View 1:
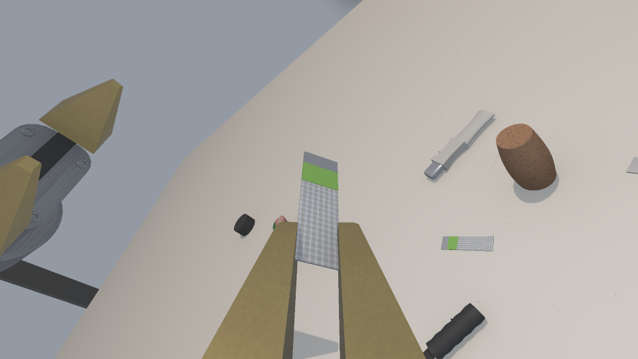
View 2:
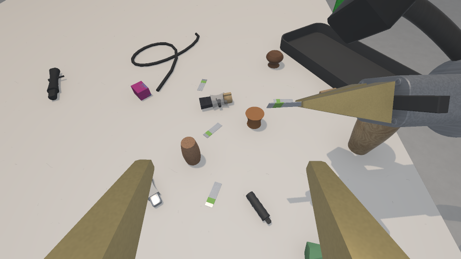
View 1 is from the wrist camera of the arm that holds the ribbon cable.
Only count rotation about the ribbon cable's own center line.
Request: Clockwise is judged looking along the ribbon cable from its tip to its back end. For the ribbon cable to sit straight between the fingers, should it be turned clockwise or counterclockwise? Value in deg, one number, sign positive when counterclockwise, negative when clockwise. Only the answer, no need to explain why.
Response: -23
